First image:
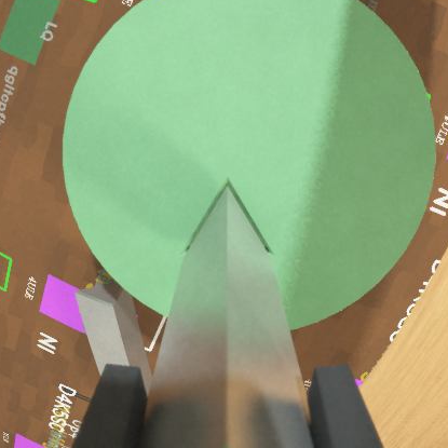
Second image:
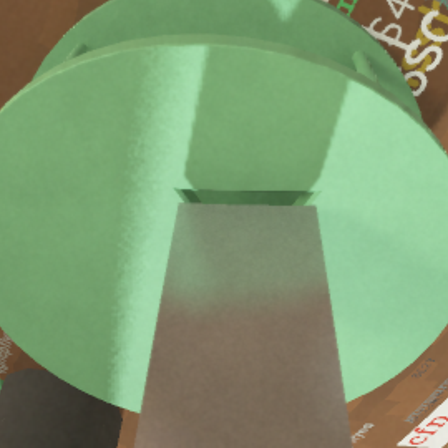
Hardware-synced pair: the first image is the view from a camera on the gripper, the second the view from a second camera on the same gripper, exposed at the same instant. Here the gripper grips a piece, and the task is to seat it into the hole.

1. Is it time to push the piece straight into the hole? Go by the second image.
Yes. It's lined up and straight, so push it straight in.
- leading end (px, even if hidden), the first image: (227, 234)
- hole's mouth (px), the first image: (227, 230)
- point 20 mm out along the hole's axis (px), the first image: (227, 250)
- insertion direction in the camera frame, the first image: [-0.02, -0.09, 1.00]
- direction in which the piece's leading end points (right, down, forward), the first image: [-0.02, -0.09, 1.00]
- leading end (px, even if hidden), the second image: (246, 231)
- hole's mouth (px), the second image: (247, 223)
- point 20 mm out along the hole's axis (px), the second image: (246, 273)
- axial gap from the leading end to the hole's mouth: 3.7 mm
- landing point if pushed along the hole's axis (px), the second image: (247, 223)
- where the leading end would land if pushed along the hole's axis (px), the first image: (227, 230)
